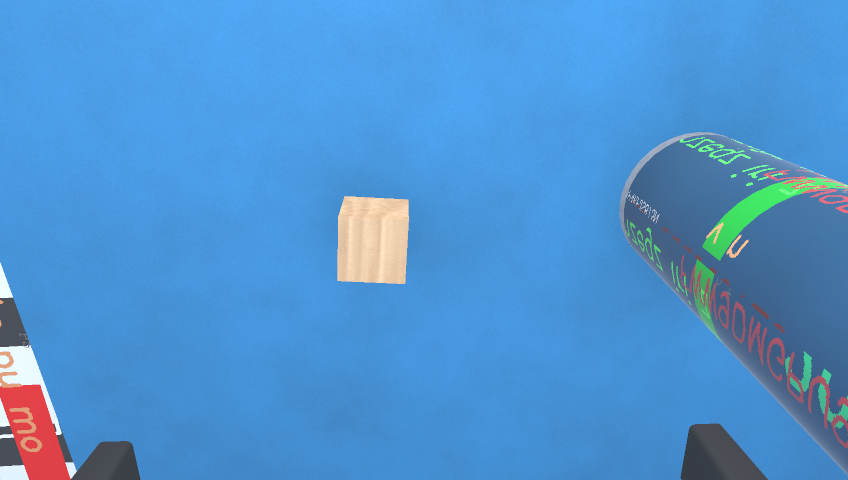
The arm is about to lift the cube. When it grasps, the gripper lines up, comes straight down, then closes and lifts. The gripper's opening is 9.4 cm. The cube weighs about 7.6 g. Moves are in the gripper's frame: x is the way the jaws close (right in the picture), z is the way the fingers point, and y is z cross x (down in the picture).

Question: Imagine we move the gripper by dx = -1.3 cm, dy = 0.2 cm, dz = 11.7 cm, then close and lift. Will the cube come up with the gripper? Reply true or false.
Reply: true
